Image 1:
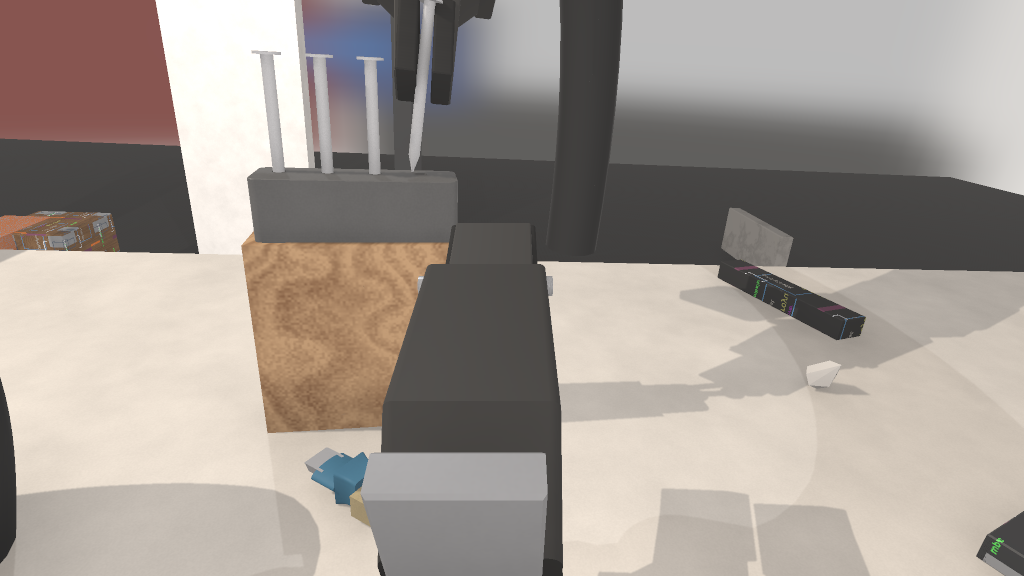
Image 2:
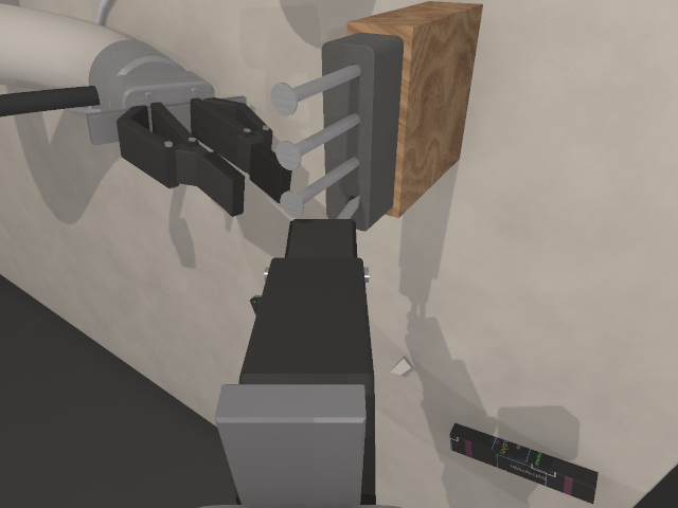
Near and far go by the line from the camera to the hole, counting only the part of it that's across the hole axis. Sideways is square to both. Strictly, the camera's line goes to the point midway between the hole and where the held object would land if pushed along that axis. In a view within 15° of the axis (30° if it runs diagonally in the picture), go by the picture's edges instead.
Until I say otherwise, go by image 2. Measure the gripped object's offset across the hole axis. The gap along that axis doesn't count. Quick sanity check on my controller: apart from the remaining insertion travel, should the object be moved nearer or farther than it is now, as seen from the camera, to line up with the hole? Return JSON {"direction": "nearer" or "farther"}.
{"direction": "farther"}
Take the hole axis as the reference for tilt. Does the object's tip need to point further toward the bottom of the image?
Yes
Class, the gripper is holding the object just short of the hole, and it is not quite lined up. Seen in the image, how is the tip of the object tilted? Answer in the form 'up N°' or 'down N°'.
up 10°
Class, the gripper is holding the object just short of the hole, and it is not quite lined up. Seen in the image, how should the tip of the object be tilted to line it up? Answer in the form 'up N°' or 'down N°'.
down 10°
